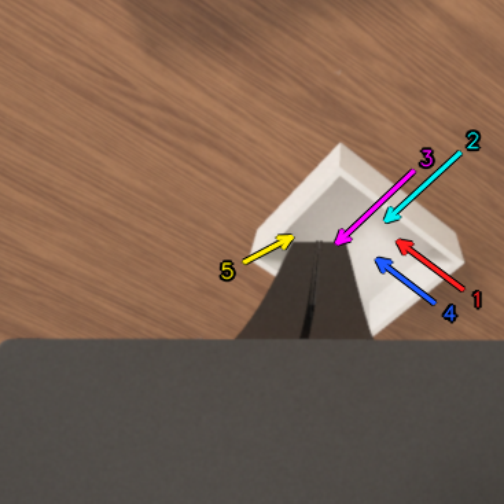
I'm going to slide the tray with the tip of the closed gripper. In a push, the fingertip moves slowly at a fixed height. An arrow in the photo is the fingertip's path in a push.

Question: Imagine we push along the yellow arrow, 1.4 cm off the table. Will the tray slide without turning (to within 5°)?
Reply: No
